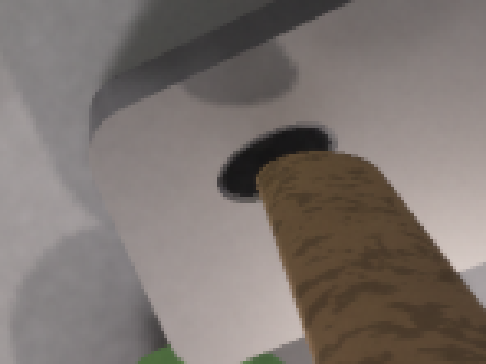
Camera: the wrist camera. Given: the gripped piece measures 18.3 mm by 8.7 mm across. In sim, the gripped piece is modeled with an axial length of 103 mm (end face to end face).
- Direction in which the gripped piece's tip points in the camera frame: [0.08, -0.42, 0.90]
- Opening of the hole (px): [276, 163]

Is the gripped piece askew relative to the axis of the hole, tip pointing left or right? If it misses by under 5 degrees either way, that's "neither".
neither

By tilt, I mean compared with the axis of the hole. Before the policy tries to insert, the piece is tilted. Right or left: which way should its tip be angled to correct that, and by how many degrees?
Left, 3 degrees

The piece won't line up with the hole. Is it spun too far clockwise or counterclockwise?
It's spun 25° too far clockwise.

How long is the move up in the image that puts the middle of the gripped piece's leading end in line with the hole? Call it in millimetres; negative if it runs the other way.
-1.7
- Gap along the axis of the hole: 18.8 mm
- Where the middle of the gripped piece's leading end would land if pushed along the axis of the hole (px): [297, 153]

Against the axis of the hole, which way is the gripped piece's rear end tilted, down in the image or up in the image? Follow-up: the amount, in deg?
Down, 1 degree
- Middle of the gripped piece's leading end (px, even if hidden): [319, 179]
